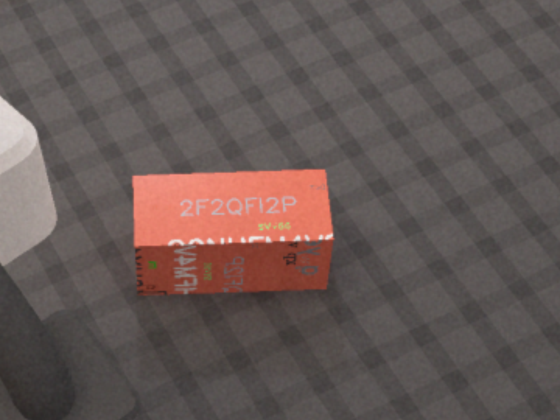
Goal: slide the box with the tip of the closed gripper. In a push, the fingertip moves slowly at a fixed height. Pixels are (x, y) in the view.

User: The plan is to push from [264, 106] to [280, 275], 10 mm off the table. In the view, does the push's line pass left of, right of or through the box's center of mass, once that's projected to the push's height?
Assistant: Right of it

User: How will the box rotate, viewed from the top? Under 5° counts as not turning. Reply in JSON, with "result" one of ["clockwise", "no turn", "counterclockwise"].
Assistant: {"result": "clockwise"}
